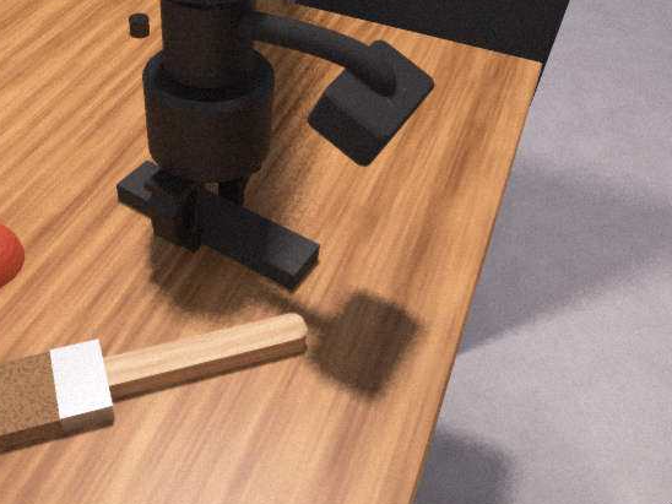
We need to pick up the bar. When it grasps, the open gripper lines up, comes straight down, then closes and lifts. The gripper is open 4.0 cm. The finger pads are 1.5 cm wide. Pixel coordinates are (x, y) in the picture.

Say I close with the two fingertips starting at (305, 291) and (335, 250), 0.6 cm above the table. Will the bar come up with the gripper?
No
